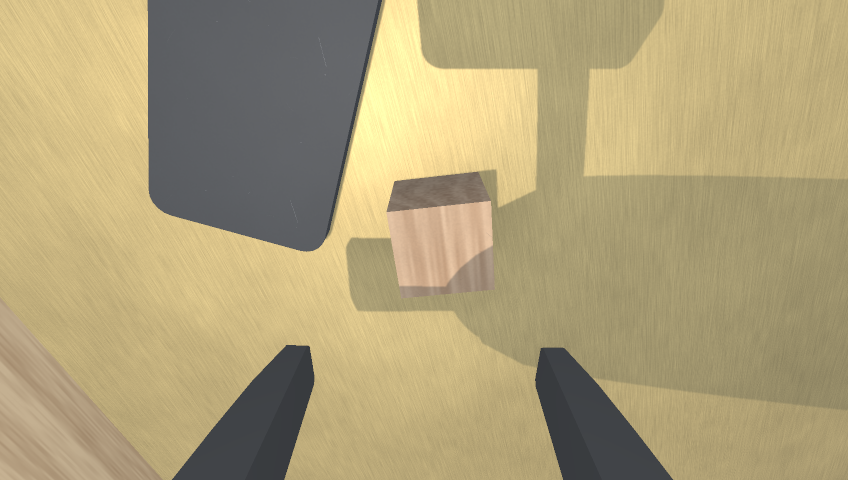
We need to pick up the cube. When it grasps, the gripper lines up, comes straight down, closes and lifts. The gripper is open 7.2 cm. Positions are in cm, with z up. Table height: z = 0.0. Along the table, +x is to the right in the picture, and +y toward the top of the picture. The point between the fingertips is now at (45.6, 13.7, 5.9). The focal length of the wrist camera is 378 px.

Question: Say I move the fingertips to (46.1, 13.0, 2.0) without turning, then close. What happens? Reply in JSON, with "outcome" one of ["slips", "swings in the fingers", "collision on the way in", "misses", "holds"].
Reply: {"outcome": "misses"}

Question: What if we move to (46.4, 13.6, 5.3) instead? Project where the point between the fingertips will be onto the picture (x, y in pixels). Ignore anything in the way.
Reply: (447, 352)

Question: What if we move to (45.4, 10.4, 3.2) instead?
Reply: (419, 375)

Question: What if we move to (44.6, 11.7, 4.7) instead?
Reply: (398, 381)

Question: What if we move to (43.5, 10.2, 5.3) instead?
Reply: (367, 422)

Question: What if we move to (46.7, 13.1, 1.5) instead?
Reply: (450, 300)

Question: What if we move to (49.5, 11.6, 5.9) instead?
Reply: (538, 411)
